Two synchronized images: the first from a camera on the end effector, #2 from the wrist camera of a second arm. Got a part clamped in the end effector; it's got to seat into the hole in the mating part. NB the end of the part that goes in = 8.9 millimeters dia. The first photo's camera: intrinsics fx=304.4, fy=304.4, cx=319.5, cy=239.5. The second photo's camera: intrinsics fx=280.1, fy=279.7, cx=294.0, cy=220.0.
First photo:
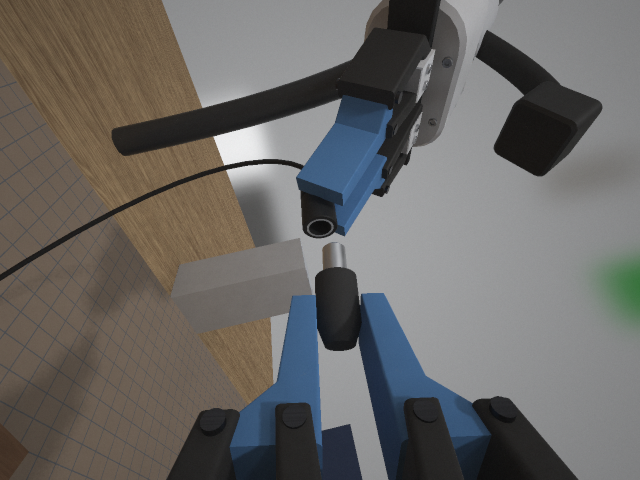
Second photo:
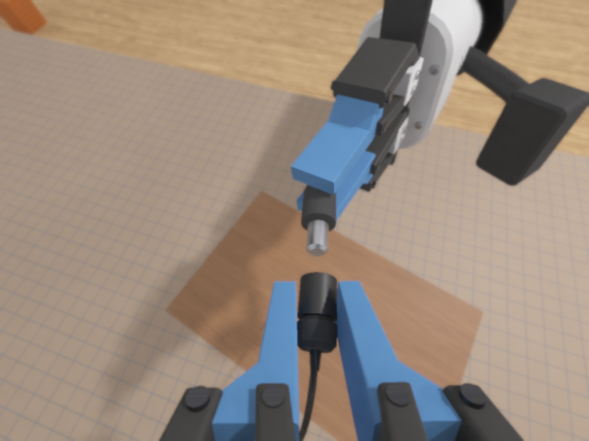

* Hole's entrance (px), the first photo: [320, 227]
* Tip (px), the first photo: [333, 246]
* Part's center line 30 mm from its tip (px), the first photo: [338, 320]
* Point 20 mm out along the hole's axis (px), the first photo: [324, 270]
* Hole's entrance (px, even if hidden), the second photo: [318, 279]
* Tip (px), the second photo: [317, 252]
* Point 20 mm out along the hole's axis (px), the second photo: [320, 234]
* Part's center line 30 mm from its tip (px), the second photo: [319, 195]
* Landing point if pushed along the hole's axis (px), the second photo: [315, 274]
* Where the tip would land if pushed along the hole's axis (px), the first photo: [331, 228]
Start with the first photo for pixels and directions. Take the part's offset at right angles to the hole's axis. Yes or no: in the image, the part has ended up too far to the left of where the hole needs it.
No
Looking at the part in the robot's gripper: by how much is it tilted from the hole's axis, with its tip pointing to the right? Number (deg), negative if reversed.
3
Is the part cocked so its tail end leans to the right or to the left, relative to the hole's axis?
Left
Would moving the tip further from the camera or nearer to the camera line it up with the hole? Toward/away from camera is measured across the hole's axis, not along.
Nearer
